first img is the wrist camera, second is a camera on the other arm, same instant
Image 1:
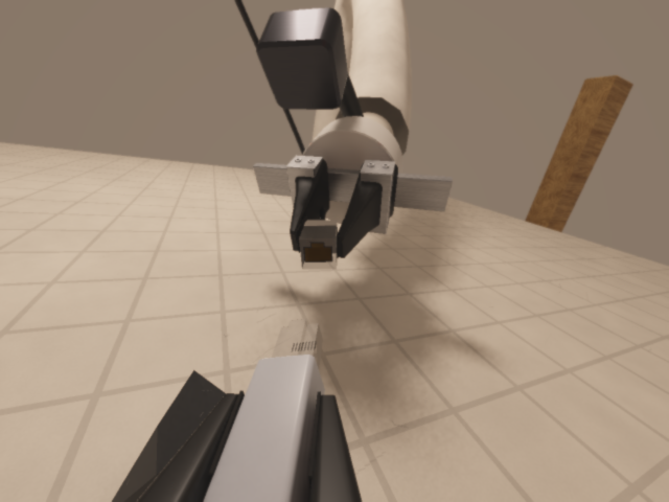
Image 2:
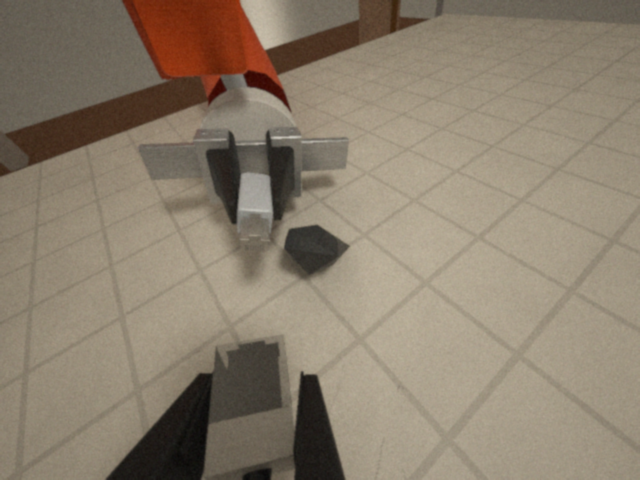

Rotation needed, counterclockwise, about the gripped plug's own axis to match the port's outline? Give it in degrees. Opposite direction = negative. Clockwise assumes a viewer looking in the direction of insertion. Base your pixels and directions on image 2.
-9
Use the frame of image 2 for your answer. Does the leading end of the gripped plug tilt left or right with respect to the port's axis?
left
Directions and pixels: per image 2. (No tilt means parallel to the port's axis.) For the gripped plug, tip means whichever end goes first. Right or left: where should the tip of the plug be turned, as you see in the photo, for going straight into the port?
right
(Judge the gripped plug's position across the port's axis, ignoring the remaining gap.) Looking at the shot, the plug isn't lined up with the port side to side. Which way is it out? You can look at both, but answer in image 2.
Right
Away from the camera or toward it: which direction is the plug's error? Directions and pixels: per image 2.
Away from the camera.
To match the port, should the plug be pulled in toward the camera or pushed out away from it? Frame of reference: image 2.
Pulled in
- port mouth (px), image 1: (318, 254)
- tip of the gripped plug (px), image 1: (302, 332)
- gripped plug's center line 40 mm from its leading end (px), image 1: (263, 495)
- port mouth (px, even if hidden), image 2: (254, 354)
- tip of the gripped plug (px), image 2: (254, 246)
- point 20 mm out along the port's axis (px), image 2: (253, 293)
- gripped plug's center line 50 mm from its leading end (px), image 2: (255, 184)
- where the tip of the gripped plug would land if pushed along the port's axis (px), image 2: (258, 359)
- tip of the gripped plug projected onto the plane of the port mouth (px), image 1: (317, 261)
